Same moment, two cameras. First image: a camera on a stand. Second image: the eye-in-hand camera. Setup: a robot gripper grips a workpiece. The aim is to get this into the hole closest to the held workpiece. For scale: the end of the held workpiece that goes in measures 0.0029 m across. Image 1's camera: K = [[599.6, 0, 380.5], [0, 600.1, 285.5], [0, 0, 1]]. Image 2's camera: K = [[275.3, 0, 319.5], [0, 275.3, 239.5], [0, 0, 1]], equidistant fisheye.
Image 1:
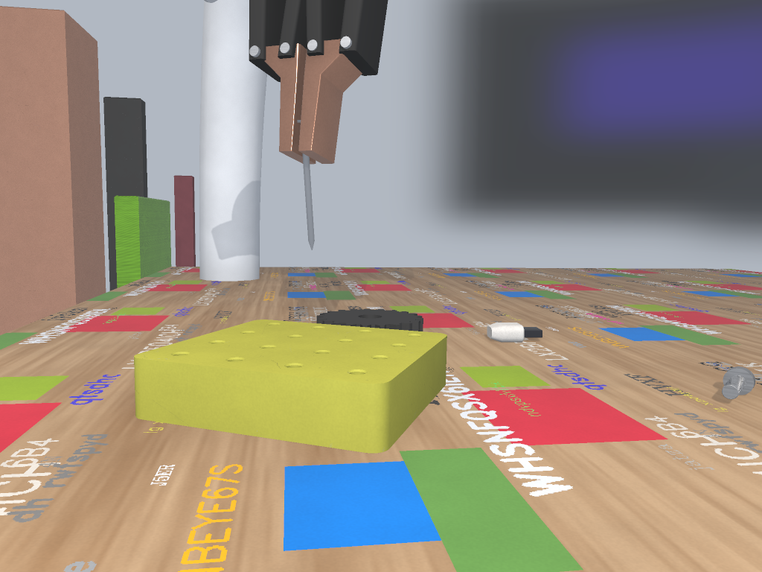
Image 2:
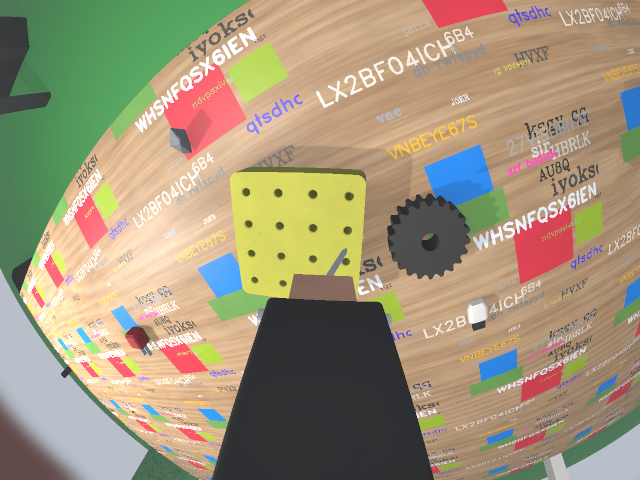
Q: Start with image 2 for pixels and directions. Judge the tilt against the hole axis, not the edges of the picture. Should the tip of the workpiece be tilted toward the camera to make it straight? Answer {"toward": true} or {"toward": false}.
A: {"toward": false}
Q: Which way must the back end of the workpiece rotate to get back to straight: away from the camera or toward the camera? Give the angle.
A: Toward the camera, 2.0°
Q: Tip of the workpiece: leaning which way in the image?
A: Right
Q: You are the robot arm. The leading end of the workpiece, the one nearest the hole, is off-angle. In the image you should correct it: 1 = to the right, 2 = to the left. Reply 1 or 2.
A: 2
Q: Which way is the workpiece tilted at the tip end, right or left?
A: Right
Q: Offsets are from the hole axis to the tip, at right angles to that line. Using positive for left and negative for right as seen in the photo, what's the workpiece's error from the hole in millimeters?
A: -1 mm
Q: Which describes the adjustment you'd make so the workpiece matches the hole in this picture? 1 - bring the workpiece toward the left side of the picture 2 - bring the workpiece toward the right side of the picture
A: 1
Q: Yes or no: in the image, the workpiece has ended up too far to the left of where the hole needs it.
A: No
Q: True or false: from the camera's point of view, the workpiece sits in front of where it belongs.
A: True
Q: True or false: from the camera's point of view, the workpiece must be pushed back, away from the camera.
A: True
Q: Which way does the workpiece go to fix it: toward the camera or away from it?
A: Away from the camera, 4 mm.
